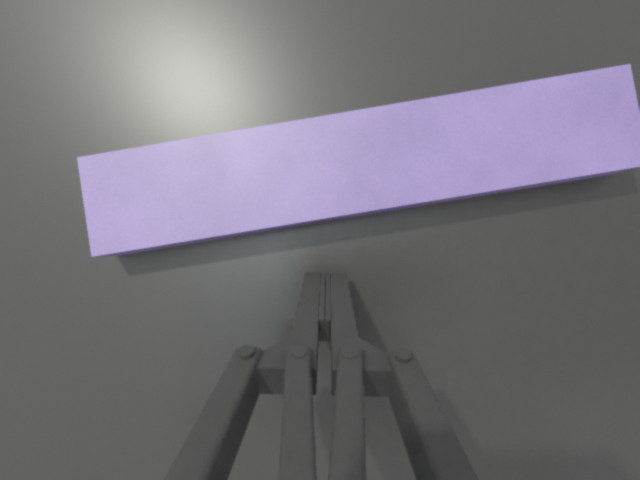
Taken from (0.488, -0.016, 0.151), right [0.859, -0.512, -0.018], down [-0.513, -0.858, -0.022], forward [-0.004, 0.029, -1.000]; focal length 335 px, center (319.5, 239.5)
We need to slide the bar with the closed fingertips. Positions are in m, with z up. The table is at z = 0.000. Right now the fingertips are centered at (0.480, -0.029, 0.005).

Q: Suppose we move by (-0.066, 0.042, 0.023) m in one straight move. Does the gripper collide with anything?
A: No
